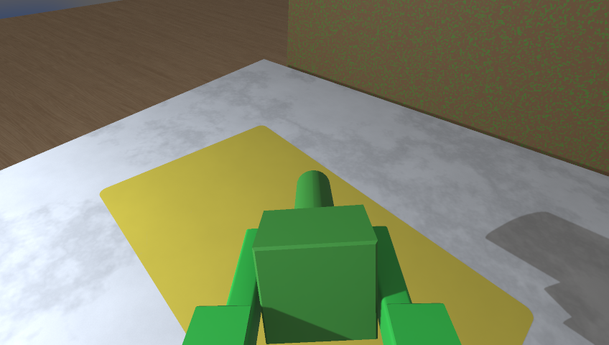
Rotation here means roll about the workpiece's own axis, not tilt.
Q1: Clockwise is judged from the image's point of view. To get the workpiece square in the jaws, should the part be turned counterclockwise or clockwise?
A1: Clockwise
